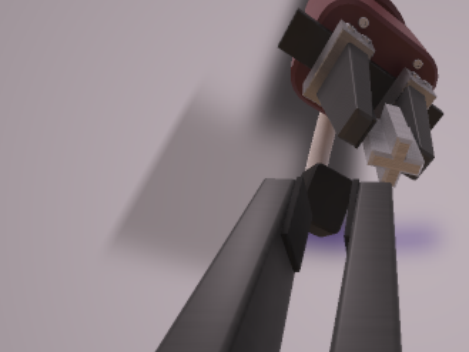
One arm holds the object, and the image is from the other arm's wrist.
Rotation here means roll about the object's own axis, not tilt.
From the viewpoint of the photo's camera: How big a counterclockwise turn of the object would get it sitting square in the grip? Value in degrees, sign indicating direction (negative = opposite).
-18
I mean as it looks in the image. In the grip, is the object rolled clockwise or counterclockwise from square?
counterclockwise
